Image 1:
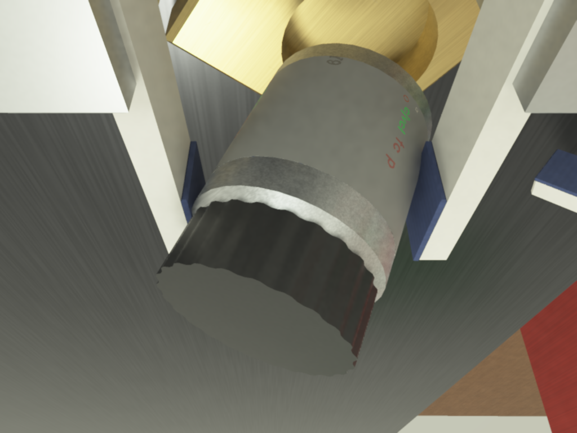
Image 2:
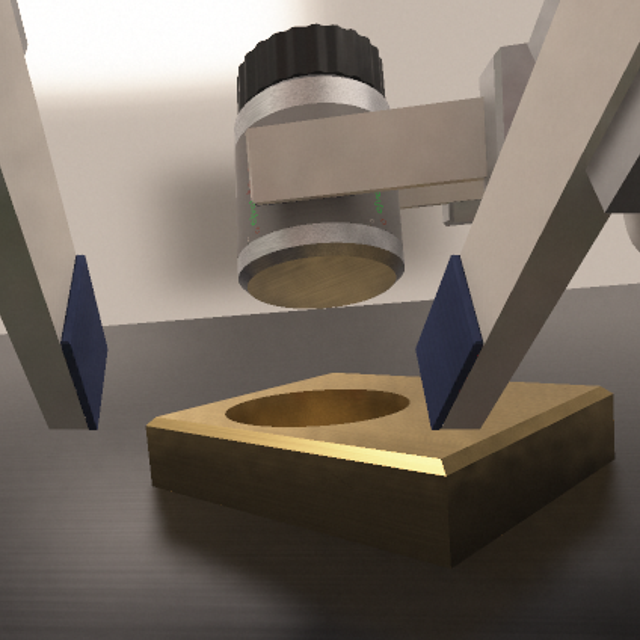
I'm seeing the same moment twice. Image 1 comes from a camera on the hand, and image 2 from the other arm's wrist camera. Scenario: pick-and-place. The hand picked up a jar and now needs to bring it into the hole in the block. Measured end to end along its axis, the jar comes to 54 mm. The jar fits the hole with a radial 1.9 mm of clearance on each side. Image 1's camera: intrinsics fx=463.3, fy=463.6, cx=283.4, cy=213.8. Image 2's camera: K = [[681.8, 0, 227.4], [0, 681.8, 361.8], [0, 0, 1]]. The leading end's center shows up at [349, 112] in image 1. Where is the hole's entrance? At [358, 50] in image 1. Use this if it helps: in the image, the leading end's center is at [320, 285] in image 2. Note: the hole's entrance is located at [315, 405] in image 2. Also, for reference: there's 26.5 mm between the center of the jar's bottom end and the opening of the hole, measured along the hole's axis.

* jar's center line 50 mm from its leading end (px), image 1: [262, 303]
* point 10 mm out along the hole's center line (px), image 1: [362, 75]
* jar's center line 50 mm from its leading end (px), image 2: [309, 91]
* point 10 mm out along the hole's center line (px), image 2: [312, 361]
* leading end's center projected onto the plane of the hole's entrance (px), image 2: [329, 401]
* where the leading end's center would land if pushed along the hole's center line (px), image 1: [341, 41]
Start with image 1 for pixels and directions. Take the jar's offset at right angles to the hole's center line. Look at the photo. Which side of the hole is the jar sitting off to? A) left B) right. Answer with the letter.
A
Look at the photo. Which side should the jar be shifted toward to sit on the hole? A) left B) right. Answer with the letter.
B
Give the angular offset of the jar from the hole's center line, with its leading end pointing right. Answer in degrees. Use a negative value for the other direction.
21.0
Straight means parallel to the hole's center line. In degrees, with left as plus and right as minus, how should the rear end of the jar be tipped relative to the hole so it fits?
-21.0°
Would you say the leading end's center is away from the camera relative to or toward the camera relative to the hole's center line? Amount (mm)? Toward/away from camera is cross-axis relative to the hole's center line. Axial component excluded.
toward, 3.8 mm
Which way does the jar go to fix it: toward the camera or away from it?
Away from the camera, 3.8 mm.
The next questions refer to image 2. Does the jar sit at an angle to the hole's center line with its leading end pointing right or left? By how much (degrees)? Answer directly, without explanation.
left, 1.1°
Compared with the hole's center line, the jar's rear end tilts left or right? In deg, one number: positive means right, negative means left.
1.1
